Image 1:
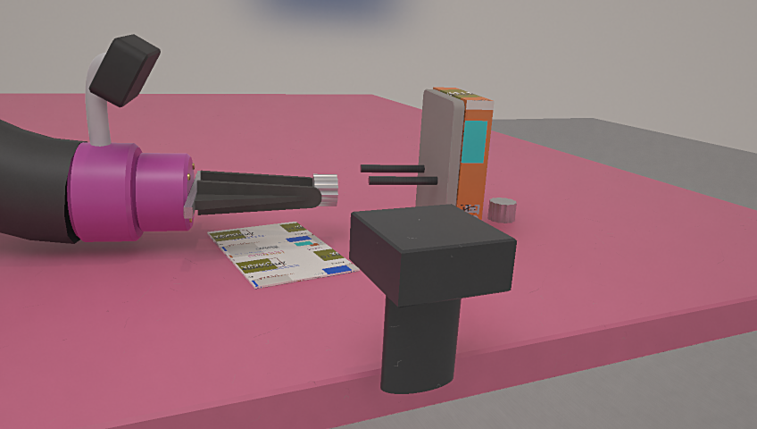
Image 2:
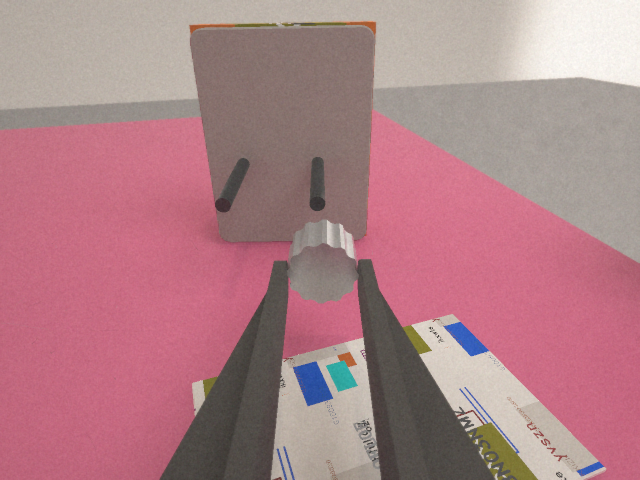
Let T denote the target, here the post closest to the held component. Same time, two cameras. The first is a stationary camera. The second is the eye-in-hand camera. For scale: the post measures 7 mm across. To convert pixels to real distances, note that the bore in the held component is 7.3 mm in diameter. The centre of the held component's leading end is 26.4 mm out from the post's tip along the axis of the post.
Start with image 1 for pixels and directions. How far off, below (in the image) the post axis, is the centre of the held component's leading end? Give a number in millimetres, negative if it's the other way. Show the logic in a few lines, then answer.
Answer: Leading end at (336, 190), post at (369, 180)
Gap along the axis ≈ 26.4 mm
Pushed straight on, it lands at (369, 190)
Its miss has a component of 9.7 px toward the bottom of the picture
Scale that way ≈ 1.25 px/mm
Offset = 9.7 / 1.25 = 7.8 mm
=> 7.8
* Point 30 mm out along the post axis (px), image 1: (331, 180)
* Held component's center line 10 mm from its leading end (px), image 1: (323, 190)
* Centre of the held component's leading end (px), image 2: (322, 248)
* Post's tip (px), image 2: (317, 203)
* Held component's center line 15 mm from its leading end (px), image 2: (322, 269)
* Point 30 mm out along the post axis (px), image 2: (317, 236)
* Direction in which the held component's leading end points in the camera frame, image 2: [0.01, -0.49, 0.87]
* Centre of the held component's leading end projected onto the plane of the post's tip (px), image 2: (322, 219)
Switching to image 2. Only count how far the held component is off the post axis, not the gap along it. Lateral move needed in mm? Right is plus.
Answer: -2.2 mm
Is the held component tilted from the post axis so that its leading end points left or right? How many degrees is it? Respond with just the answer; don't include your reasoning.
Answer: Right, 1 degree
